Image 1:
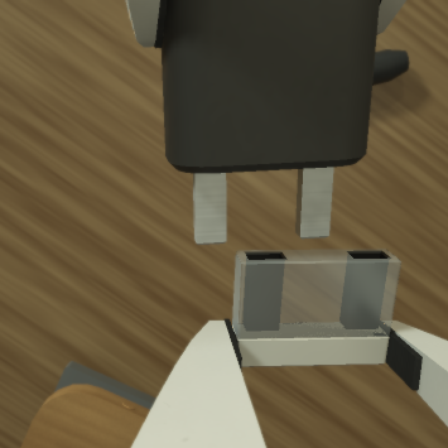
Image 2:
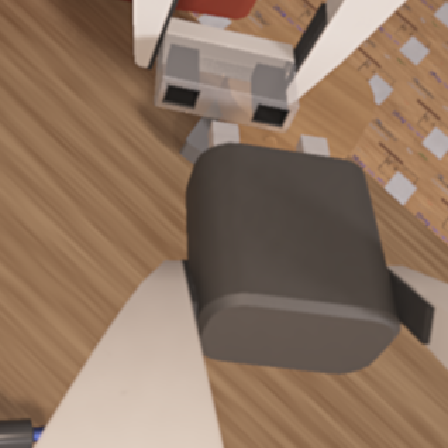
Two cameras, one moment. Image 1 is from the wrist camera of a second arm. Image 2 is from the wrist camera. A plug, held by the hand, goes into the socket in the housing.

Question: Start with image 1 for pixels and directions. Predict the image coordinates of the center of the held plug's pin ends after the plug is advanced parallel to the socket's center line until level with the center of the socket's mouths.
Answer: (260, 250)

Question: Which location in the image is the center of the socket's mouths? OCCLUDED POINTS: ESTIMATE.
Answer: (317, 255)

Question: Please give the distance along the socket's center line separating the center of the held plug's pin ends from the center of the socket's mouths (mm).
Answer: 2.5 mm

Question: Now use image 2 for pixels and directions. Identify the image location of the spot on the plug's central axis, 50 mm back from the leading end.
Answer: (289, 306)

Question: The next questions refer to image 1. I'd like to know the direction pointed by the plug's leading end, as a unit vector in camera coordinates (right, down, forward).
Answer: [0.04, 0.91, 0.42]

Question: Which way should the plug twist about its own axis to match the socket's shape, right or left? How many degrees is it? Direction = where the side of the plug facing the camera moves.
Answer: left, 1°

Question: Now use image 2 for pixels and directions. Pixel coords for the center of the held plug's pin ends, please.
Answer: (266, 134)

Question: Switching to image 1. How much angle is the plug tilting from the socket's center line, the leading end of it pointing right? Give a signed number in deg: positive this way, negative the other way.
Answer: 2

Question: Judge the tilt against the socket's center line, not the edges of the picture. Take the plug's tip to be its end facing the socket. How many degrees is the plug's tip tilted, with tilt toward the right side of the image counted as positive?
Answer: 2°

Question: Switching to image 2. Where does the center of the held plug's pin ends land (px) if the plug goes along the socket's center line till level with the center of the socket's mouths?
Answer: (266, 127)

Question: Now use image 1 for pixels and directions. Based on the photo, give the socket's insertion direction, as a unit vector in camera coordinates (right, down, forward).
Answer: [-0.01, 0.91, 0.41]

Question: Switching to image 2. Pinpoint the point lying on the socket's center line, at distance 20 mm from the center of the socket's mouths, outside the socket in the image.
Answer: (227, 165)

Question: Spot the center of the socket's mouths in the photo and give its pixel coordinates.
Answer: (226, 106)

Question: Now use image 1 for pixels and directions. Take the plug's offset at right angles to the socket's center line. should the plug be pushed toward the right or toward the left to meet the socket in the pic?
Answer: toward the right

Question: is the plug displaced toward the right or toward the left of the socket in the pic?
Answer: toward the left

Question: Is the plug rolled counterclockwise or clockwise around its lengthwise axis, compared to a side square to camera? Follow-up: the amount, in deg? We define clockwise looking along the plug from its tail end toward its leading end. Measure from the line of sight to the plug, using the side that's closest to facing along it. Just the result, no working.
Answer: counterclockwise, 12°

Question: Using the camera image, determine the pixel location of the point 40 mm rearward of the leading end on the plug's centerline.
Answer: (265, 31)

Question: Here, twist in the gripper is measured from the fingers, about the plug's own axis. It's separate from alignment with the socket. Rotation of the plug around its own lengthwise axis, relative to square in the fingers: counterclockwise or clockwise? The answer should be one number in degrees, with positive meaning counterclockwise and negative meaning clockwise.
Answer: -10

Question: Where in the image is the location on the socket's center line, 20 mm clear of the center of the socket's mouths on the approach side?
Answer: (327, 157)

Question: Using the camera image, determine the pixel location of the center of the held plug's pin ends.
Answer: (261, 239)

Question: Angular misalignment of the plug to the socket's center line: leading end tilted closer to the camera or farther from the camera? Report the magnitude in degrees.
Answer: farther, 1°

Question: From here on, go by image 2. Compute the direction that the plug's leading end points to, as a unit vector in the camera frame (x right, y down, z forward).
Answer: [0.02, -0.80, 0.60]
